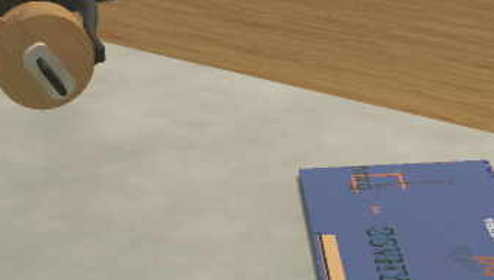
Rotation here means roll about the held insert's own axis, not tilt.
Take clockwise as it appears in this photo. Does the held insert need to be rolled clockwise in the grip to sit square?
Yes
